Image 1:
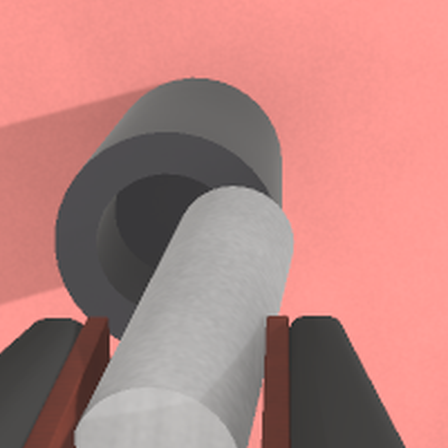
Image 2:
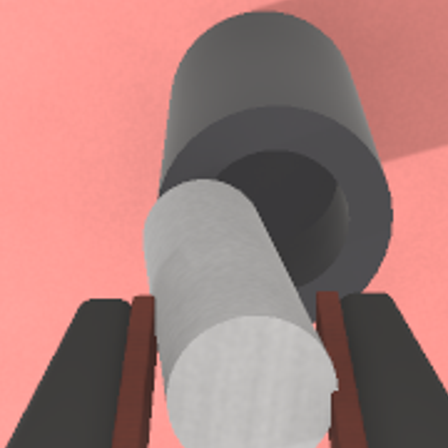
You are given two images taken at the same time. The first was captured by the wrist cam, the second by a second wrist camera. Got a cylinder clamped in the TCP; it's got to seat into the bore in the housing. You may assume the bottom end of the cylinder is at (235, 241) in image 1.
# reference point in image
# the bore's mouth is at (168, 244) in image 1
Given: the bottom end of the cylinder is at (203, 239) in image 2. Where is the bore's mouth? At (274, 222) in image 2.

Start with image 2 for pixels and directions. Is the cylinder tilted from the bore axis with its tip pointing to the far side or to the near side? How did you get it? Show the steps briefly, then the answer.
If it were straight, the cylinder would be seen about 21° from end-on
It's seen about 15° from end-on
Its tail end leans 21 - 15 = 6° to the near side, so its tip points to the far side
Answer: far side

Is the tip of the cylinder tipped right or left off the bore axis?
left

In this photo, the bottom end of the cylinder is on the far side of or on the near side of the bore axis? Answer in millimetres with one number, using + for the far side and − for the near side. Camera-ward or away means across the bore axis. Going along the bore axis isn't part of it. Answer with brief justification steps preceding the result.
Image 2: tip at (203, 239), bore at (274, 222)
Image 1: tip at (235, 241), bore at (168, 244)
Let g be the gap along the axis, d the offset away from image 2's camera, and s the offset to the right in image 2
s ≈ -8.5 mm
In image 2 it looks 1.1 mm out along the axis: 0.35 g + 0.94 d + 0.07 s = 1.1
In image 1 it looks -3.0 mm out along the axis: 0.27 g - 0.9 d + 0.34 s = -3.0
Solving: g = 2.5 mm, d = 0.9 mm
Answer: 0.9
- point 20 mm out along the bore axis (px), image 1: (151, 291)
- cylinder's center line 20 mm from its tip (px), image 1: (211, 308)
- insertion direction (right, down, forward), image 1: [-0.01, -0.23, 0.97]
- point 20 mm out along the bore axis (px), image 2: (280, 287)
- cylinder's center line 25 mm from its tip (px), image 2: (222, 302)
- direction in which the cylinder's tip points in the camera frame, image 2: [-0.09, -0.36, 0.93]
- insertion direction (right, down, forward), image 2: [0.01, -0.46, 0.89]
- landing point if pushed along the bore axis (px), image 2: (203, 231)
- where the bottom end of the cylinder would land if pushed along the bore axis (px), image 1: (236, 236)
